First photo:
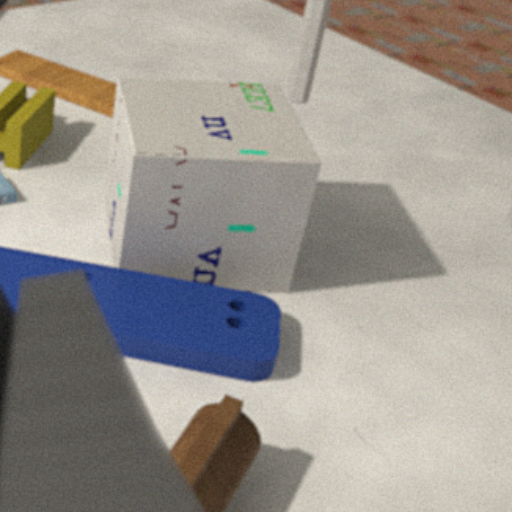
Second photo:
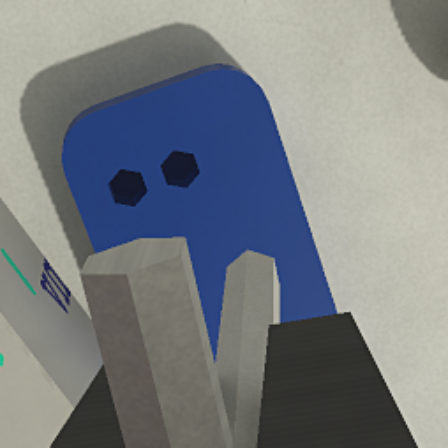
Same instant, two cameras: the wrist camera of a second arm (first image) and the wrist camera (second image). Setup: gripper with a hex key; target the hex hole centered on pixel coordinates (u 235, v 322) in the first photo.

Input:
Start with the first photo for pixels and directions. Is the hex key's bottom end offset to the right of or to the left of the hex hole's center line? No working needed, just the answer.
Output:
right
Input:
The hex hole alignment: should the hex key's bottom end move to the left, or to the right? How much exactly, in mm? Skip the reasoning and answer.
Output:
2.6 mm left
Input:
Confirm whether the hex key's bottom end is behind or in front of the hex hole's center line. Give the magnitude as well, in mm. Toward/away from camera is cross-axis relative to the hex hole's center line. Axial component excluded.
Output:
3.6 mm in front
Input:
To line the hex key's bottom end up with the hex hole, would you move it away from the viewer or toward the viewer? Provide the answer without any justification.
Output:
away
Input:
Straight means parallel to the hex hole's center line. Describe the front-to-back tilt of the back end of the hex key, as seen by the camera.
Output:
Leaning away from the camera
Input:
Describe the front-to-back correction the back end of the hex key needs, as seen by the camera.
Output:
Leaning toward the camera
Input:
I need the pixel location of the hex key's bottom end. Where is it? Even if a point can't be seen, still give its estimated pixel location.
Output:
[296, 101]
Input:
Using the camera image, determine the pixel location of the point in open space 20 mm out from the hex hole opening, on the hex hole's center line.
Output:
[248, 268]
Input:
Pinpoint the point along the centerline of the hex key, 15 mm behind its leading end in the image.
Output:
[309, 42]
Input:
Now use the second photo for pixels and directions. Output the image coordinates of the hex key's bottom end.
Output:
[253, 274]
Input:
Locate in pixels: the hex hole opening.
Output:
[180, 169]
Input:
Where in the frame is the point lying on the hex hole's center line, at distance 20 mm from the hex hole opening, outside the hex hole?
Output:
[188, 195]
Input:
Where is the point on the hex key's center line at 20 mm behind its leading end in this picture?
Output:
[249, 345]
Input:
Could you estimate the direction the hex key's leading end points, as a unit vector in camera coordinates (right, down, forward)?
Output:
[0.03, -0.35, 0.94]
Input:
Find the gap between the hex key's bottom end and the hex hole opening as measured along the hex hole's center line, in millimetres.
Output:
75.0
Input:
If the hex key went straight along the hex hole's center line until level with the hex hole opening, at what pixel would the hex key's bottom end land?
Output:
[197, 147]
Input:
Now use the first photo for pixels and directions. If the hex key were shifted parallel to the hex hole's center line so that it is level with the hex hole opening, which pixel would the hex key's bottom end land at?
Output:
[242, 331]
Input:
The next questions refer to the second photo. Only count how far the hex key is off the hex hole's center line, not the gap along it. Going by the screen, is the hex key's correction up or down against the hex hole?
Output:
The correction is down on the screen.
